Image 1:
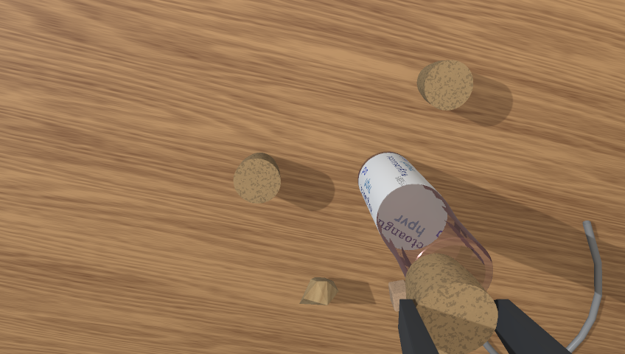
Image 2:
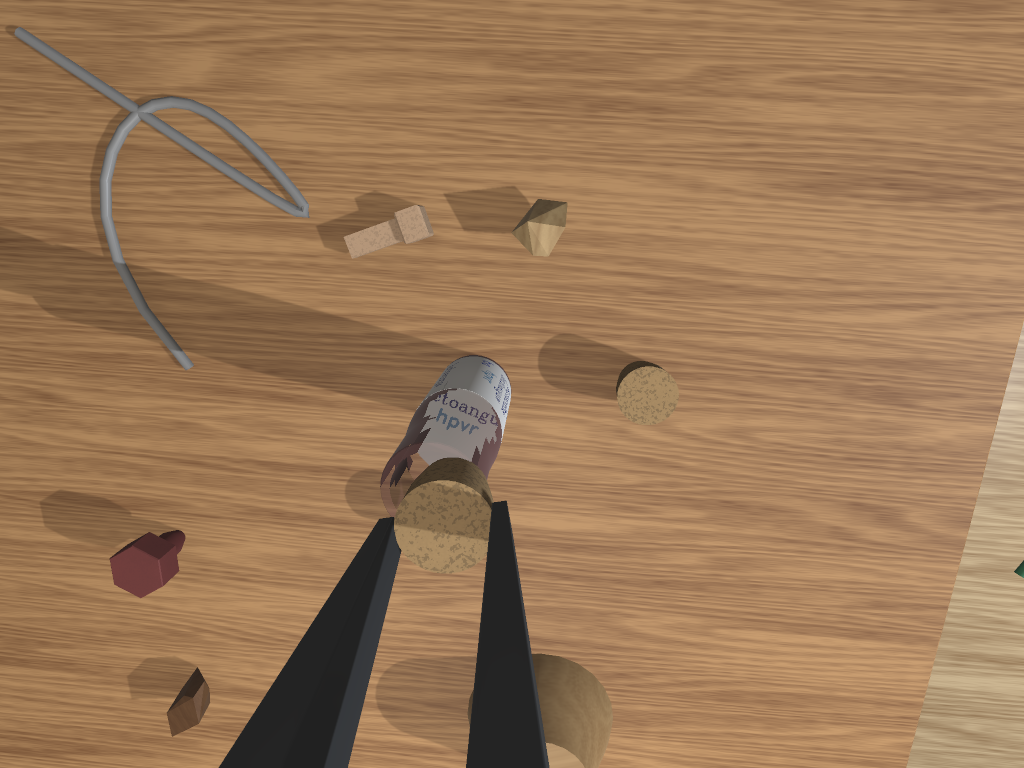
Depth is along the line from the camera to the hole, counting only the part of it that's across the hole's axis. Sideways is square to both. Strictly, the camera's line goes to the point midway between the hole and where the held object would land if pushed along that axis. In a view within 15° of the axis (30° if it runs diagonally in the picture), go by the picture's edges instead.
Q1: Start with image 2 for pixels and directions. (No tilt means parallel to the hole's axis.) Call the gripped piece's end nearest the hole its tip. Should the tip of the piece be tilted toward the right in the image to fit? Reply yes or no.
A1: yes
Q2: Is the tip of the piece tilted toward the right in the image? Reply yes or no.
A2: no
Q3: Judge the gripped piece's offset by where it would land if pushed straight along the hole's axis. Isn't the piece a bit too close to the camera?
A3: Yes
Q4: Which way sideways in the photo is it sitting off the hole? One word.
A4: right
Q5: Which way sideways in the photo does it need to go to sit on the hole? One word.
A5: left
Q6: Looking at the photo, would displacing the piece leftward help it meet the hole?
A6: Yes
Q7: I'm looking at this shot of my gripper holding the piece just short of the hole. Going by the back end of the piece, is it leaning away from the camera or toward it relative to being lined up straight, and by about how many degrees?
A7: Toward the camera, 2°
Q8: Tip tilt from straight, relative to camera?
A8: 2° away from the camera.
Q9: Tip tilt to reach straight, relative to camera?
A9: 2° toward the camera.
